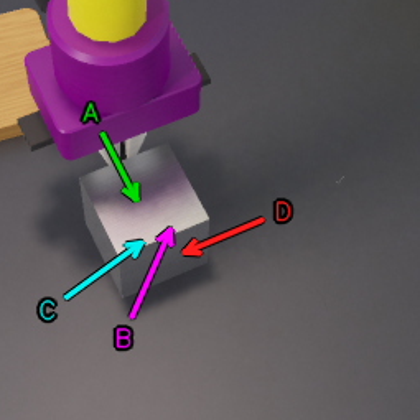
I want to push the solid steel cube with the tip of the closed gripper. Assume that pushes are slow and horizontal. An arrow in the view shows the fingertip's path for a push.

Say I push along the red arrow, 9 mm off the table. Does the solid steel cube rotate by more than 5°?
Yes

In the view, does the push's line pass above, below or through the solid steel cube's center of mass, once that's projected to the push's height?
Below it
